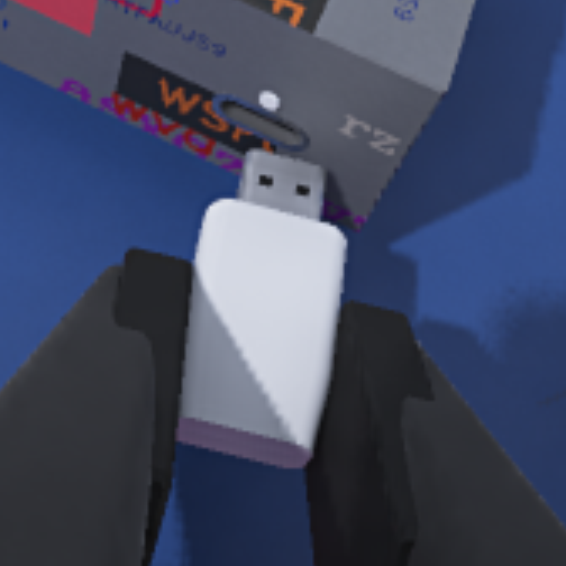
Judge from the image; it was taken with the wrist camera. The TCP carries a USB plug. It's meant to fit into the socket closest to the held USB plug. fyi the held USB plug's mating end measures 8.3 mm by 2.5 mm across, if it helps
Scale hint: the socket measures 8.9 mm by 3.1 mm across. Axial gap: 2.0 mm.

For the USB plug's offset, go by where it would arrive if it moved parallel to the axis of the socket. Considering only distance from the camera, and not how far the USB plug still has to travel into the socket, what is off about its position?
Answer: It is too far from the camera
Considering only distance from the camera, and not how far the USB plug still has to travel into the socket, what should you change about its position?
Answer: Move it closer to the camera
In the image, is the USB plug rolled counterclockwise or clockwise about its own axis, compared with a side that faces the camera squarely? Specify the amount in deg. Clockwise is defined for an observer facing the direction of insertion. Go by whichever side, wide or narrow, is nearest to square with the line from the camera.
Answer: clockwise, 8 degrees
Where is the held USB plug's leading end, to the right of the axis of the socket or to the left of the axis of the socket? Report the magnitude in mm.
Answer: right, 4.0 mm
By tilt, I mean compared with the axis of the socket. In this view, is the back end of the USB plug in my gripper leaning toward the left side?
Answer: No
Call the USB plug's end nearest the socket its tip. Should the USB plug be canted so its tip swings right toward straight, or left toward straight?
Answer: Right
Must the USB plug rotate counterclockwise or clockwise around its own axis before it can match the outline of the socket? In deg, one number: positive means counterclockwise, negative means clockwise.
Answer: -1
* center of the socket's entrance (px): [260, 122]
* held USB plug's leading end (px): [286, 162]
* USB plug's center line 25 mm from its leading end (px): [240, 430]
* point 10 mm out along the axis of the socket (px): [221, 207]
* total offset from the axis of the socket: 4.2 mm
